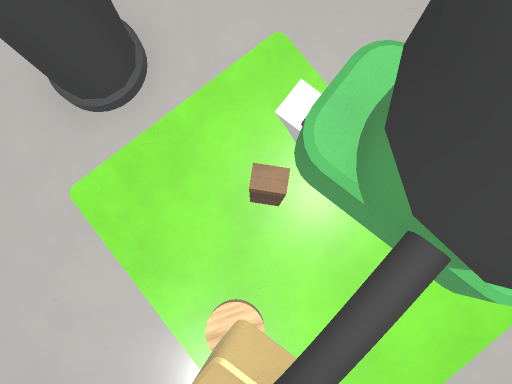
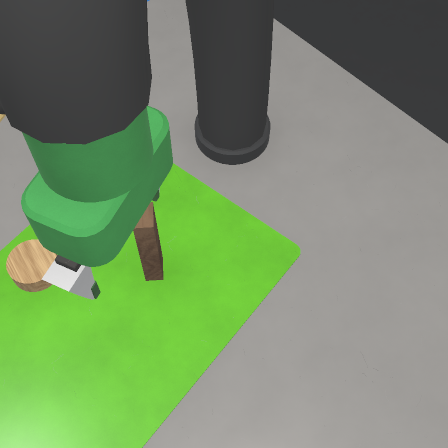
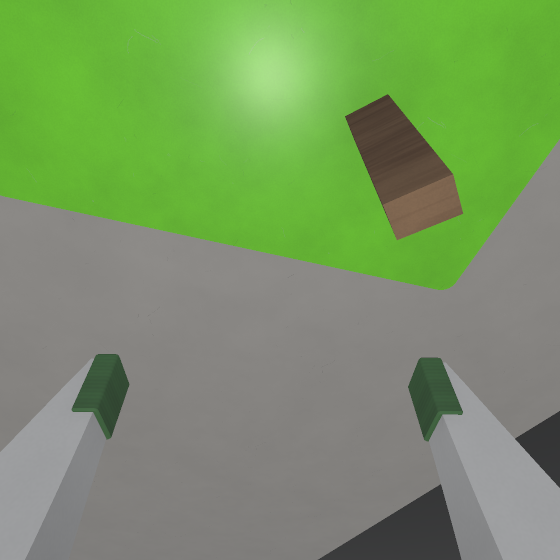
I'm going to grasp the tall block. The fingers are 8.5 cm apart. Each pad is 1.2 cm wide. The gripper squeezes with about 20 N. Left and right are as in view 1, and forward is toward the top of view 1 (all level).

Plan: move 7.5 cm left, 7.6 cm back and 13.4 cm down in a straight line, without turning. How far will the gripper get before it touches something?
All the way
